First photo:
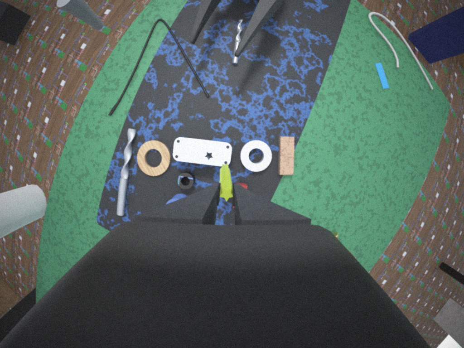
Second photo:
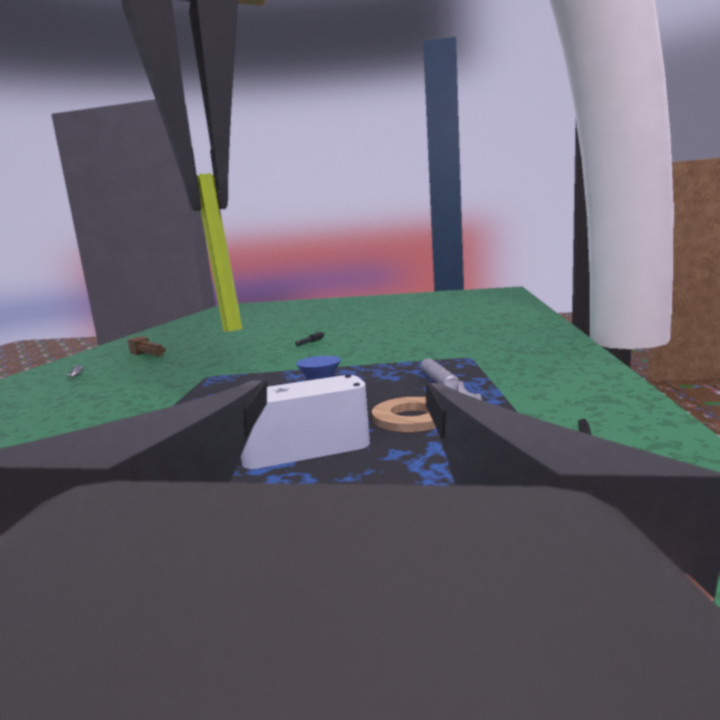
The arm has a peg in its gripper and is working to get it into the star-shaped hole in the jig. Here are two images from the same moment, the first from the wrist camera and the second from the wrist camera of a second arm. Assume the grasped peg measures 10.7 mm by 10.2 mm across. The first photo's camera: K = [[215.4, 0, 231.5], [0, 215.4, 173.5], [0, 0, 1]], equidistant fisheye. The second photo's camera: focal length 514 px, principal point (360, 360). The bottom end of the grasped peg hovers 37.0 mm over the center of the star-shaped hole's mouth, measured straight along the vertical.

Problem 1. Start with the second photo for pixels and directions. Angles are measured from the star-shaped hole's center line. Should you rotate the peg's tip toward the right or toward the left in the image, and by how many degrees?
Toward the left, 2.9°
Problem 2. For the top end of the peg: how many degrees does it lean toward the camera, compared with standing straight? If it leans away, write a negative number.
-6.1°
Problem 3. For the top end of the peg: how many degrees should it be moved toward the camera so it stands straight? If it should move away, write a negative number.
+6.1°
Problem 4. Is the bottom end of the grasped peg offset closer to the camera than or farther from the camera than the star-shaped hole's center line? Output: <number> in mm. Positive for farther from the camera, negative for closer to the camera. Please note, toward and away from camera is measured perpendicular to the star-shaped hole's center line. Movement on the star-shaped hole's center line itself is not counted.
6.9
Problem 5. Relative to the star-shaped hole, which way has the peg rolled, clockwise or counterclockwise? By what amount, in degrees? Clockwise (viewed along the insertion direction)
counterclockwise, 6.4°
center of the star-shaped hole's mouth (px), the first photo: (209, 155)
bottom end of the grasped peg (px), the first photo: (224, 167)
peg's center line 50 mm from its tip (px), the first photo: (225, 180)
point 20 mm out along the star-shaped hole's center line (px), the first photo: (207, 156)
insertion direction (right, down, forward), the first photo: [-0.02, -0.14, 0.99]
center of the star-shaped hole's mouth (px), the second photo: (281, 390)
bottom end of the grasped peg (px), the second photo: (233, 330)
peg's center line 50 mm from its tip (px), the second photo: (216, 241)
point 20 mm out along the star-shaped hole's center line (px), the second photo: (277, 356)
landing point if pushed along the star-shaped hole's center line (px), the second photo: (242, 392)
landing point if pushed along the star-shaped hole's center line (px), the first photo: (225, 164)
